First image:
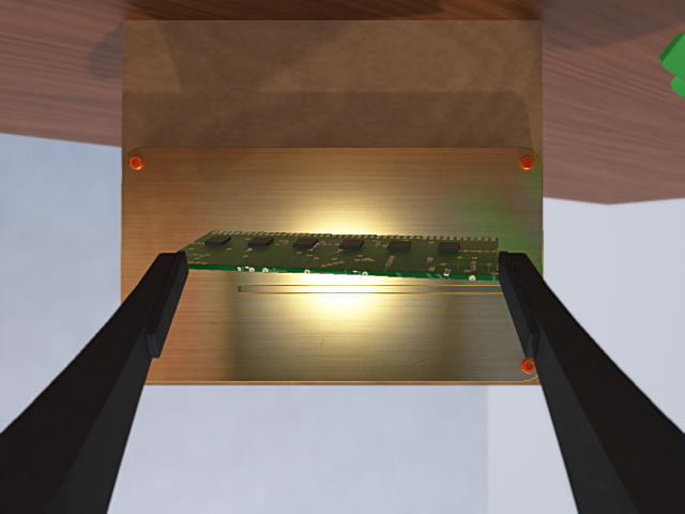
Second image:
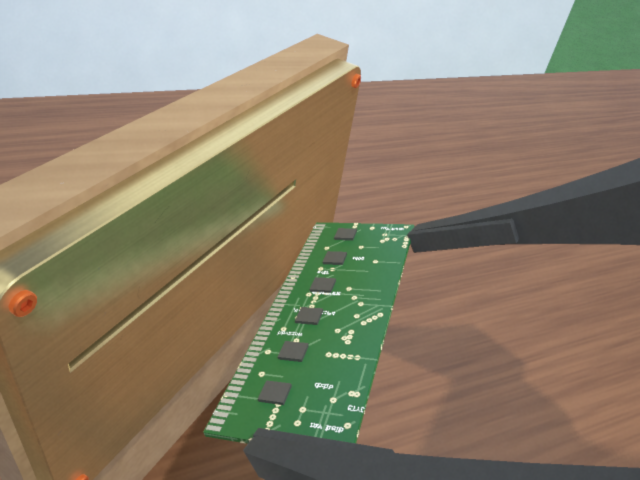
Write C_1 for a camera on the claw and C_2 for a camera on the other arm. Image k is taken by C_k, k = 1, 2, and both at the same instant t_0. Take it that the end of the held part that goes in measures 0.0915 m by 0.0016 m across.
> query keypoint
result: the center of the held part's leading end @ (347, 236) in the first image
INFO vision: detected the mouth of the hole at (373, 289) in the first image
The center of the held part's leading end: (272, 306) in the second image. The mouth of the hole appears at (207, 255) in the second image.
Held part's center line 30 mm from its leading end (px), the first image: (323, 265)
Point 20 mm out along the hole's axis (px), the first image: (377, 291)
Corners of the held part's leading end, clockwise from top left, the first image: (218, 230), (490, 237), (490, 242), (218, 235)
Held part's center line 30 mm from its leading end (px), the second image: (370, 313)
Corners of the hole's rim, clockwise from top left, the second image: (76, 358), (292, 182), (291, 188), (78, 364)
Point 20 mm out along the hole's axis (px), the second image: (266, 287)
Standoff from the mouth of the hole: 17.4 mm
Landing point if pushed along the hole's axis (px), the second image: (225, 280)
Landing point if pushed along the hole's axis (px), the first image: (347, 239)
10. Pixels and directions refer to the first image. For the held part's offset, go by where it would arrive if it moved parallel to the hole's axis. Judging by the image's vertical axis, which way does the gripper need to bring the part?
Down
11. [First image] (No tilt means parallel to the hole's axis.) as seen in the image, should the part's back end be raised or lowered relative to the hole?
it should be raised.
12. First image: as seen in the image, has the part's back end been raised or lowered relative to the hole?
it's been lowered.
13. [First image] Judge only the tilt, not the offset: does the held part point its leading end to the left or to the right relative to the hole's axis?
Right
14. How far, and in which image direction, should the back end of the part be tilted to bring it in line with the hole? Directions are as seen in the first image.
13° to the right
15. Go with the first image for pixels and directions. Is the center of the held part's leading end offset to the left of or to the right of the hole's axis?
Left
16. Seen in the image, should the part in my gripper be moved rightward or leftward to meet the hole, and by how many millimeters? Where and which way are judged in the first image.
Rightward, 9.0 mm
